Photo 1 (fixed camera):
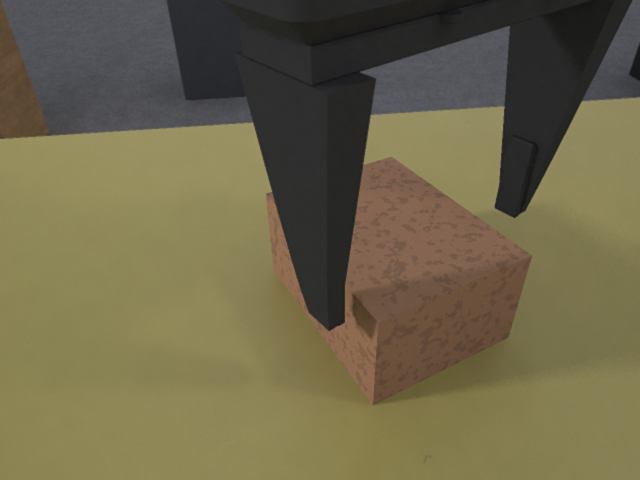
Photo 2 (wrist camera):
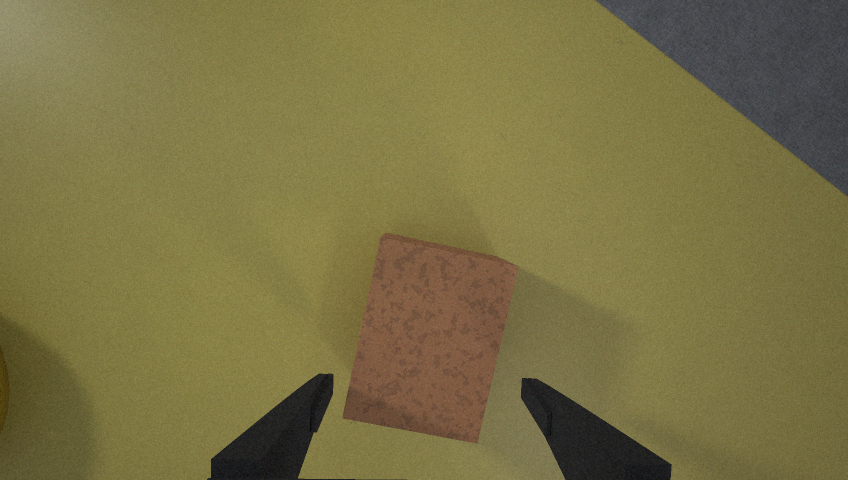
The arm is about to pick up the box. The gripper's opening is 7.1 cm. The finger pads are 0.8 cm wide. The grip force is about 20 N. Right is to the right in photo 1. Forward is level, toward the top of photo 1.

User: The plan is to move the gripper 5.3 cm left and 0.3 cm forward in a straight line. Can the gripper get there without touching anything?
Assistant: No
